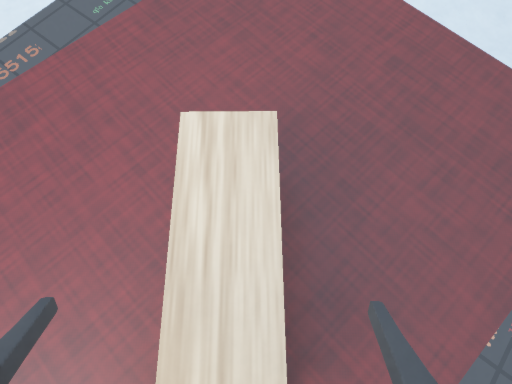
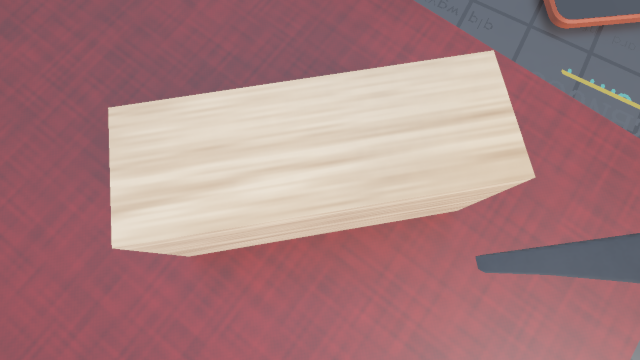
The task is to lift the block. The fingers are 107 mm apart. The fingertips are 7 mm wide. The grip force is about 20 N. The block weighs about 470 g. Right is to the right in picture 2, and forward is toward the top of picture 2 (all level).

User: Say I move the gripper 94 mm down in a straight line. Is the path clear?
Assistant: Yes
